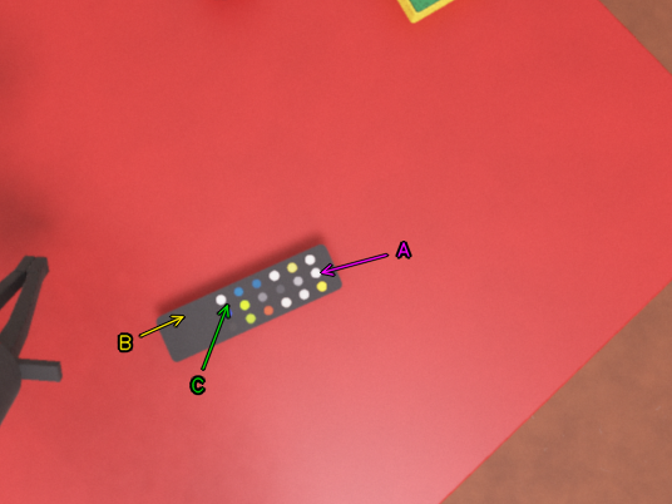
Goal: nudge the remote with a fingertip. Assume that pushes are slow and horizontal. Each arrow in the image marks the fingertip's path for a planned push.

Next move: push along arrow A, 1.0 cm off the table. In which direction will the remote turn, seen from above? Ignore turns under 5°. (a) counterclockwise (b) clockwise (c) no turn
c
